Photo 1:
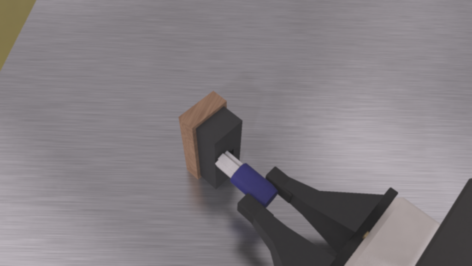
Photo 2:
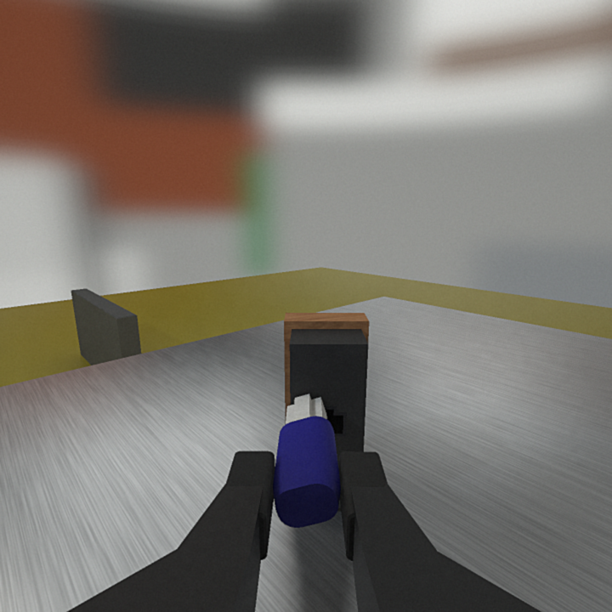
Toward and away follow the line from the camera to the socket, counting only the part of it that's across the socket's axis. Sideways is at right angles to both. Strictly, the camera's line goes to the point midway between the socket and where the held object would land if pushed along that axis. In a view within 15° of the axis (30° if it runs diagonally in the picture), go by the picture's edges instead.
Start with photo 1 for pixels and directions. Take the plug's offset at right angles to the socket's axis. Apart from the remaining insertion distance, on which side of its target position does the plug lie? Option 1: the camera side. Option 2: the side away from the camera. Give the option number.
1
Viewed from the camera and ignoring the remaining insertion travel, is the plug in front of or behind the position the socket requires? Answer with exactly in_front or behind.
in_front
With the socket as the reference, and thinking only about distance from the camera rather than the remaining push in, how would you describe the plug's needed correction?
Further from the camera
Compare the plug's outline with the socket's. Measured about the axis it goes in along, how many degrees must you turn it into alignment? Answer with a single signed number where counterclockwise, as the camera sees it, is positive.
-16.9 degrees
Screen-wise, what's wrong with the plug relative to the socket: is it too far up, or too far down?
It's too far down on the screen.
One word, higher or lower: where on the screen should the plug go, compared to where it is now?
higher
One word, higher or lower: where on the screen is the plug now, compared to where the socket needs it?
lower
